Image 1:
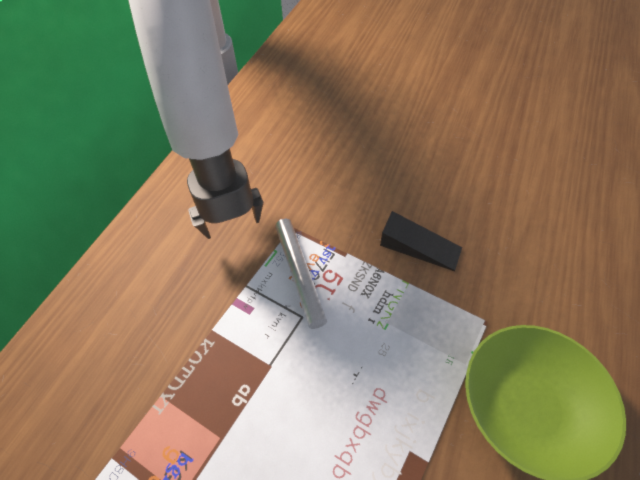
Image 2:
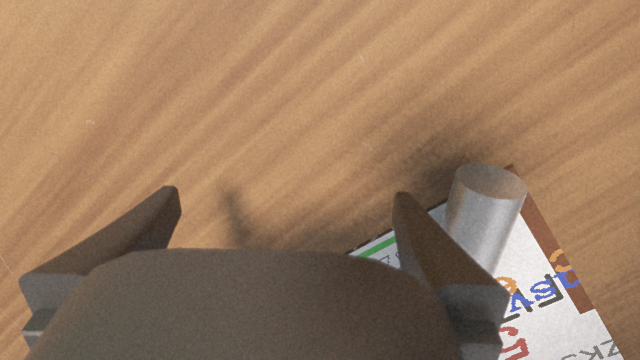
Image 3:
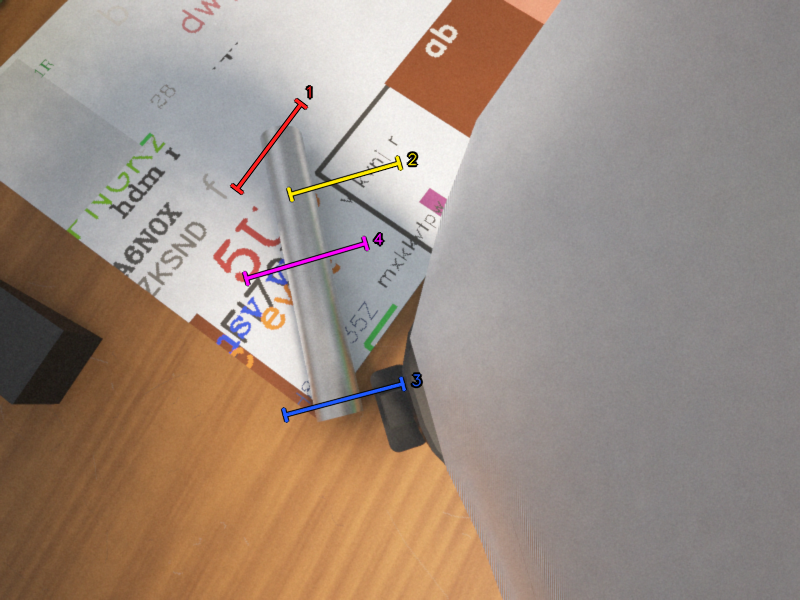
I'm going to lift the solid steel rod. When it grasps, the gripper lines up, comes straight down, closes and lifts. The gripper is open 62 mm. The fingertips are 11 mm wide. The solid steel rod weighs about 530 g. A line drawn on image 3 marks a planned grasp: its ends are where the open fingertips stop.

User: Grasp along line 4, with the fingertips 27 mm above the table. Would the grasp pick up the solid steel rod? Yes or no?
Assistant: No
